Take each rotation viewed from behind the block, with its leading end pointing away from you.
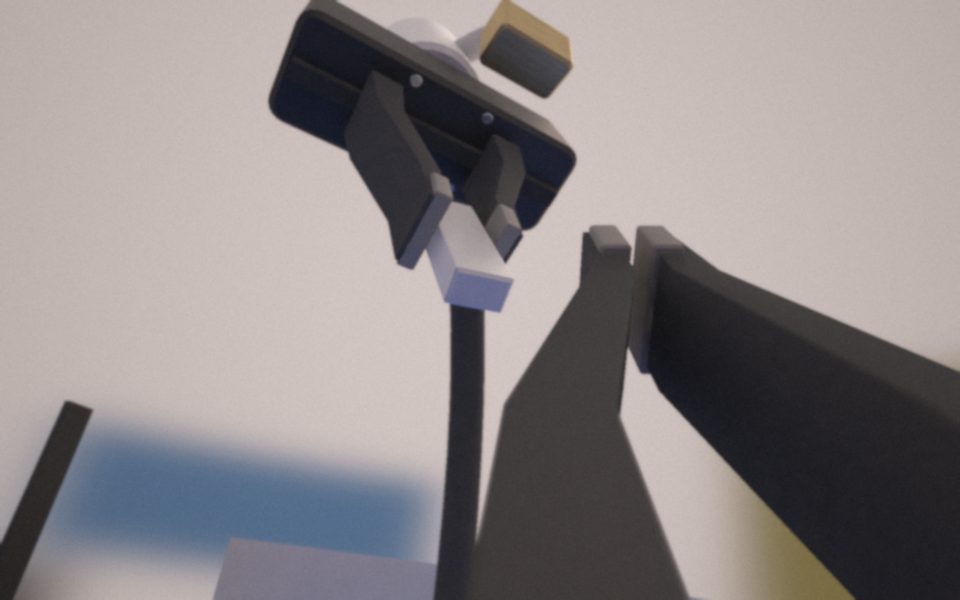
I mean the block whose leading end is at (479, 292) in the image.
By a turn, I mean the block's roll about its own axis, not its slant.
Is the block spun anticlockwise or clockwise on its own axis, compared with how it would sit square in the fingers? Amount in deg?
10° clockwise
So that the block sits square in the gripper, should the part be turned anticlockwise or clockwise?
anticlockwise
